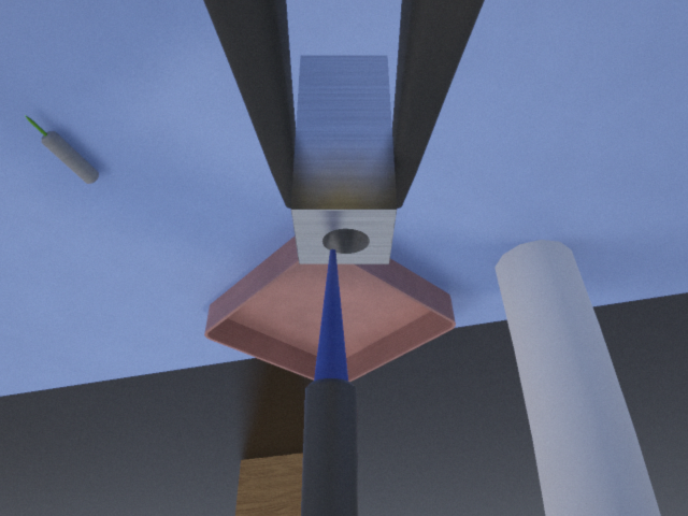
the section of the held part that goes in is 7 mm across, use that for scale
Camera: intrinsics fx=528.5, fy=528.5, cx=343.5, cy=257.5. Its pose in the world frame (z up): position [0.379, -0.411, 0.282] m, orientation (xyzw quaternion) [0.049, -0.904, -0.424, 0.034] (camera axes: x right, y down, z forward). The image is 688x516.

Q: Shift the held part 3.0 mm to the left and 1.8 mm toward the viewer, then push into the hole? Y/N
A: No. That move goes the wrong way. Move the held part 3.0 mm to the right and 1.8 mm toward the viewer. Then guide it straight in.

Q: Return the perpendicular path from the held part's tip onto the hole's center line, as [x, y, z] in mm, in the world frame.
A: [-2.7, -2.1, 0.3]

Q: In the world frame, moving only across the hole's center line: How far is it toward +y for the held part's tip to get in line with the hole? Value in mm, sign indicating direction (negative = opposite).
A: -2.1

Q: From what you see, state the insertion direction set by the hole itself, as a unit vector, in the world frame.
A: [0.00, -0.17, -0.99]

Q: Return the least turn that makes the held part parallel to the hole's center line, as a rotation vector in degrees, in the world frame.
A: [0, 0, 0]

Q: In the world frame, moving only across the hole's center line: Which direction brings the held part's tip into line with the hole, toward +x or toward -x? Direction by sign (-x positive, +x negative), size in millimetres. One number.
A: 2.7
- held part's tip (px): [332, 250]
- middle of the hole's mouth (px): [345, 241]
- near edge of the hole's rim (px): [346, 228]
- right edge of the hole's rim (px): [369, 241]
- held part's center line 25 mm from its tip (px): [331, 355]
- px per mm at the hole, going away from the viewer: 2.3
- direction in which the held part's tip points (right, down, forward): [0.00, -0.86, 0.50]
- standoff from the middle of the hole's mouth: 1.3 mm
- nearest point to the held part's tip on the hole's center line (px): [345, 246]
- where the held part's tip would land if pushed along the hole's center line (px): [332, 245]
